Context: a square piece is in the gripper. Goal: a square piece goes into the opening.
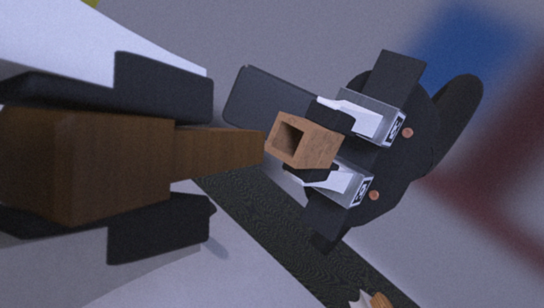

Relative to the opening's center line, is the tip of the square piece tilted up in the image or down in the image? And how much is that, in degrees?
up, 4.2°
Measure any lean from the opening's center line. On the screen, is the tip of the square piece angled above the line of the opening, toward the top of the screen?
Yes
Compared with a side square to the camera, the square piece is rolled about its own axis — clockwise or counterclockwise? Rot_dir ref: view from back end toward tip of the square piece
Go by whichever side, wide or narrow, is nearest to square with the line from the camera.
clockwise
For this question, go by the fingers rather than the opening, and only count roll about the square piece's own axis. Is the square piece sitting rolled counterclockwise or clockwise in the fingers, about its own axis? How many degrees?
clockwise, 6.6°
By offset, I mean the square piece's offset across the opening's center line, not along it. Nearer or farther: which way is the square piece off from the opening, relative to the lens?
Nearer
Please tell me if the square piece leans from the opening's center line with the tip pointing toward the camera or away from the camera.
away
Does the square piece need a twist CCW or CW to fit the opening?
It needs a 19.0° twist CW.
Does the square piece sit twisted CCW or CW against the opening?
It sits twisted 19.0° CCW.
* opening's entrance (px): (287, 139)
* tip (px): (250, 145)
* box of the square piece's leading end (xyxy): [235, 128, 265, 162]
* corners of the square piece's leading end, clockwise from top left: (238, 128), (265, 131), (262, 162), (235, 158)
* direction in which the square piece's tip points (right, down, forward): [0.37, -0.06, 0.93]
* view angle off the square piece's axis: 25.9°
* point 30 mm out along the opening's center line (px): (217, 128)
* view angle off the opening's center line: 30.6°
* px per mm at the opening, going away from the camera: 2.9
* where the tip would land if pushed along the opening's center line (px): (288, 149)
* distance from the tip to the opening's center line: 3.0 mm
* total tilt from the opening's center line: 12.7°
